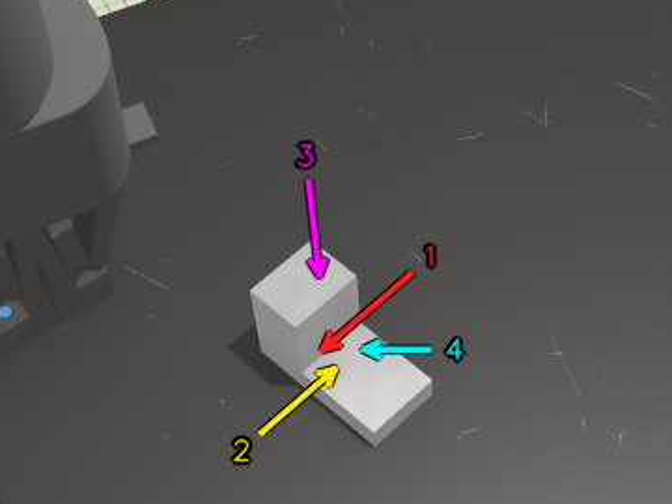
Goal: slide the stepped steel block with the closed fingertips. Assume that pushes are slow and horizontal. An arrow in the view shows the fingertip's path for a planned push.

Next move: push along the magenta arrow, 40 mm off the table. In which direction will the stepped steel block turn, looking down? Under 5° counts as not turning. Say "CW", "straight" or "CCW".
straight
